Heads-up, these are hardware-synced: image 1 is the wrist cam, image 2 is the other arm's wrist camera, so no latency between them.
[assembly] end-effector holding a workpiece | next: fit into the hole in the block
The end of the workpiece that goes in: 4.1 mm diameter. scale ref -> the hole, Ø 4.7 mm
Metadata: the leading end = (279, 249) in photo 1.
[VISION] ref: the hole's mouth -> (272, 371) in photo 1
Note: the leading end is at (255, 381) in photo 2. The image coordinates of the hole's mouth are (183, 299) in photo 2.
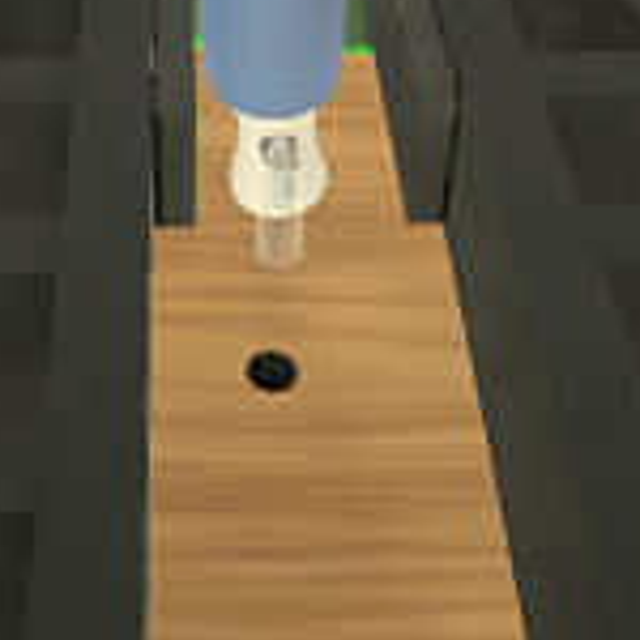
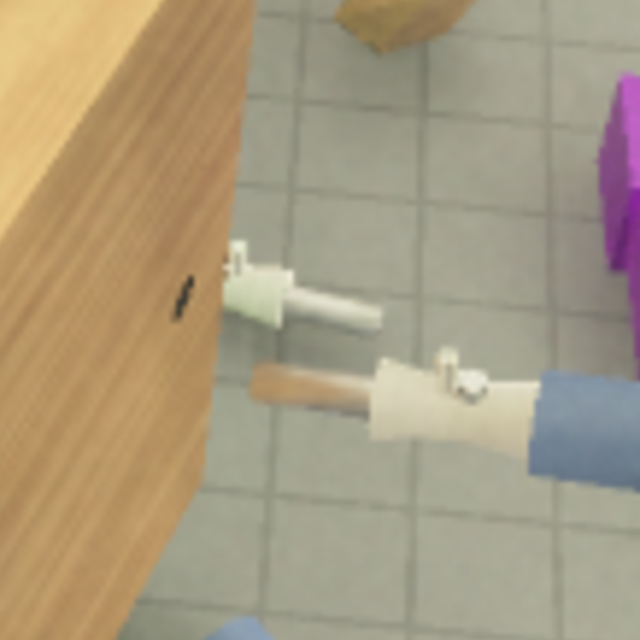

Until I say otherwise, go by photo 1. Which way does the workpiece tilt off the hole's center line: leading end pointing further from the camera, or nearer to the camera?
further

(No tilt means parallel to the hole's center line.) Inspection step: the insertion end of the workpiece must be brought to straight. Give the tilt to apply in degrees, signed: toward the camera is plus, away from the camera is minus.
10°

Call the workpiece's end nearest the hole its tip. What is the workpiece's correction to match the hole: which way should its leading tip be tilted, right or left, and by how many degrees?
Left, 6 degrees

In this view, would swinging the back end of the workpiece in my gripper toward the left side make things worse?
Yes

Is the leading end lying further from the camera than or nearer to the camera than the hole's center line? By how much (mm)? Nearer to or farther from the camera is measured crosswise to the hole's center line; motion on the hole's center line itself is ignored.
7.4 mm further

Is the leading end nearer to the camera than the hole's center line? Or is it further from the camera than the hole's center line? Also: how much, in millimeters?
7.4 mm further

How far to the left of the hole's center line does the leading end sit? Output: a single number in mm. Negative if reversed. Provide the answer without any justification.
1.4

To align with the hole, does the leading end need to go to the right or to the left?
right
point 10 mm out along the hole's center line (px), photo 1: (285, 304)
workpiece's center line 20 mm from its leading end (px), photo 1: (276, 120)
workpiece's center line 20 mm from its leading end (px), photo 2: (461, 411)
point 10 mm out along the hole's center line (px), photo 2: (281, 335)
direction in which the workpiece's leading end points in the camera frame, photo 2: [-0.95, -0.15, 0.27]
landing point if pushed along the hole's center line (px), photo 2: (177, 352)
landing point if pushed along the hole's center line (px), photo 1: (269, 304)

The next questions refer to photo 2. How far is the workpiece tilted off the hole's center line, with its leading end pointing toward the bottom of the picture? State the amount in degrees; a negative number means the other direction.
12

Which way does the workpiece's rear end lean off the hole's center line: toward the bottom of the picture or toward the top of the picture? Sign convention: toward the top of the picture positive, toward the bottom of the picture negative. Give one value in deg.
12
